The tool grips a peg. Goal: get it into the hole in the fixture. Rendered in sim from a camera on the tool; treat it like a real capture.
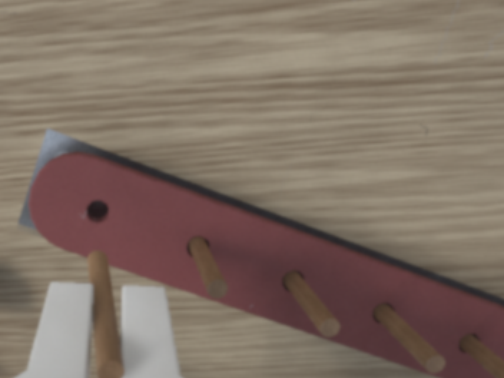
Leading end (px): (97, 260)
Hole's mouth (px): (98, 211)
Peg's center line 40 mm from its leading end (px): (109, 364)
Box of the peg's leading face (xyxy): [87, 250, 107, 269]
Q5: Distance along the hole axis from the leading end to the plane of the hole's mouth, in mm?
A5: Unclear from nearly end-on: about 20 to 38 mm. A look from the side would help.
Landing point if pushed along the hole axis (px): (97, 226)
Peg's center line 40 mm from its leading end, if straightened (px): (97, 339)
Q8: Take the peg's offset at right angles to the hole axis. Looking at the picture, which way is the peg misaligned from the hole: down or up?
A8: Down
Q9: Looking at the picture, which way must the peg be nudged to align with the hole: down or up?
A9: Up
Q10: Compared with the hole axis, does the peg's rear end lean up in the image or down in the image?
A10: Down
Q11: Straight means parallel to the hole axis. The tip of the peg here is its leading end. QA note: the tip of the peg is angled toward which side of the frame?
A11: Left
